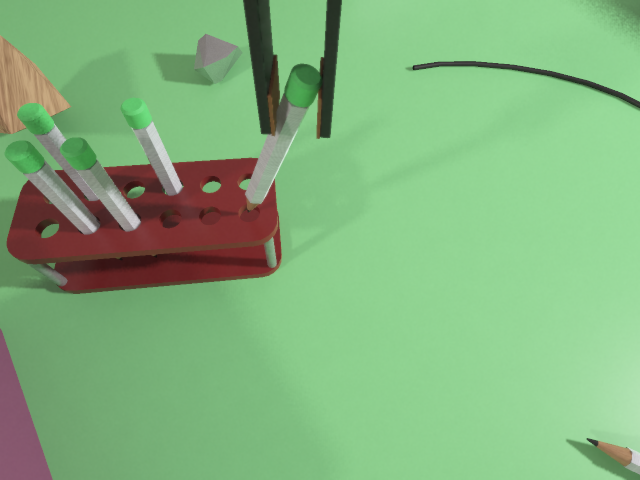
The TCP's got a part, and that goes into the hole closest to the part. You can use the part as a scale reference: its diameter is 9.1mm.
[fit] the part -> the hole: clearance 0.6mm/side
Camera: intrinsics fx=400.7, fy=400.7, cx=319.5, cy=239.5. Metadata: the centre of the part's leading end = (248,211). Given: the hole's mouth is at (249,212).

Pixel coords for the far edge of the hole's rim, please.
(247,204)
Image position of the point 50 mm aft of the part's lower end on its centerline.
(273,153)
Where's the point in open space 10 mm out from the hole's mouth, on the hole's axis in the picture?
(246,201)
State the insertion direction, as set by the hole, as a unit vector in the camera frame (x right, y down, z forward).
[-0.04, 0.47, 0.88]
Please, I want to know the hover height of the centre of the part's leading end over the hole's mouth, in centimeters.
0.24 cm
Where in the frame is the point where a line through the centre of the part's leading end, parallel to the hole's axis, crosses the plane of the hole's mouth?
(248,214)
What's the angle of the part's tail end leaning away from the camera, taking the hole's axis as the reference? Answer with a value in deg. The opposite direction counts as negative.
-11
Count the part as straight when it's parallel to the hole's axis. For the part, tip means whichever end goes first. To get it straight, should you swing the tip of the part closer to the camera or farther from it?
closer
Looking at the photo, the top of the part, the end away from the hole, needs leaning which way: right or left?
left
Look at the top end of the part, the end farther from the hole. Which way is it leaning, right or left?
Right
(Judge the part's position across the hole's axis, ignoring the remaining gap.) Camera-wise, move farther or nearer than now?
Farther
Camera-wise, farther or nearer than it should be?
Nearer
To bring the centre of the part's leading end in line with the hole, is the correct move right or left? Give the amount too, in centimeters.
Right, 0.03 cm
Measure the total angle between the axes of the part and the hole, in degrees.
19°
